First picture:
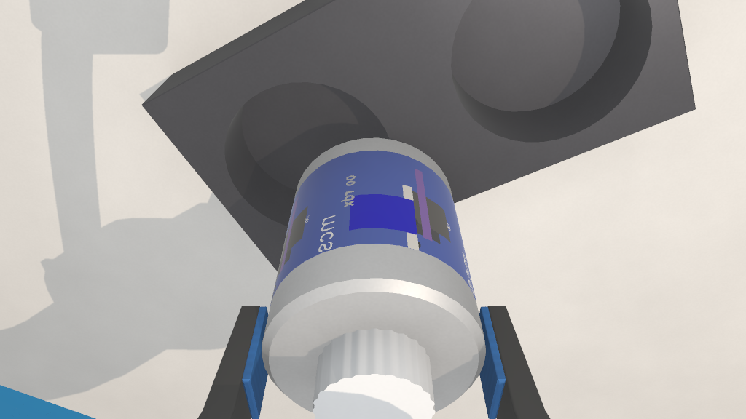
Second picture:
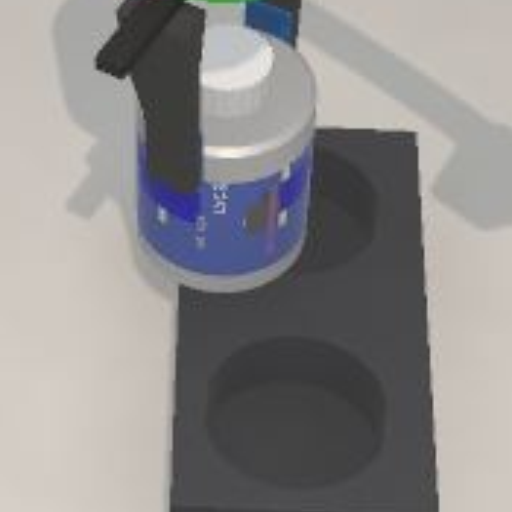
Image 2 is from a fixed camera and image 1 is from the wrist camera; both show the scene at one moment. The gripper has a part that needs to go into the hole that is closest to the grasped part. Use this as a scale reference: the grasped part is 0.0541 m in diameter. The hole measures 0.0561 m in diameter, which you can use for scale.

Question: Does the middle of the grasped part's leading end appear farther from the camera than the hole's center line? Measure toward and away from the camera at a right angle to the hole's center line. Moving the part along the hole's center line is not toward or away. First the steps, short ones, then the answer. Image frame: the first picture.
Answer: The first picture: leading end at (373, 204), hole at (309, 163)
The second picture: leading end at (221, 229), hole at (294, 207)
Let g be the gap along the axis, d the offset away from the first picture's camera, and s the offset to the right in the first picture
s ≈ 23.4 mm
In the first picture it looks 8.1 mm out along the axis: 0.51 g + 0.85 d - 0.12 s = 8.1
In the second picture it looks -22.5 mm across the axis (right is positive): -0.86 d - 0.51 s = -22.5
Solving: g = 0.9 mm, d = 12.3 mm
Final answer: Yes

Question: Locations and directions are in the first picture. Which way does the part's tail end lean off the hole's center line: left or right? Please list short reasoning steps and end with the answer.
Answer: Leading end at (373, 204)
50 mm back along its center line: (373, 311)
If it were straight, that would be at (368, 309)
The difference has a component of 5.1 px right
At about 3.73 px/mm, that's 5.1 / 3.73 = 1.4 mm
Its tail end leans asin(1.4 / 50) = 2° that way, so its leading end points left
Final answer: Right

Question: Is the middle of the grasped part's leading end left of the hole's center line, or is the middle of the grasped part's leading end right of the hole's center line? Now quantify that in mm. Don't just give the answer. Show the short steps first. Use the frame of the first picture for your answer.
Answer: Leading end at (373, 204), hole at (309, 163)
Gap along the axis ≈ 0.9 mm
Pushed straight in, it lands at (373, 203)
Its miss has a component of 68.9 px right
Scale that way ≈ 2.94 px/mm
Offset = 68.9 / 2.94 = 23.4 mm
Final answer: Right, 23.4 mm
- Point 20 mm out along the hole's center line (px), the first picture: (301, 196)
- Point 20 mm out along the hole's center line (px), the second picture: (299, 165)
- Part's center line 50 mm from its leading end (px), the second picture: (225, 124)
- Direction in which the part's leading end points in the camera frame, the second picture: [0.01, 0.66, 0.76]
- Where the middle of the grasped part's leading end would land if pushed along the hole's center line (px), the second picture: (221, 231)

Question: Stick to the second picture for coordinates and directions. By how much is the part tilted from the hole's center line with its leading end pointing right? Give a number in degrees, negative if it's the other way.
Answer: 1

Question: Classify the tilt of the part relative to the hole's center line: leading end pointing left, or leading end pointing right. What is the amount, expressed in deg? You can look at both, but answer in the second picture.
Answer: Right, 1 deg
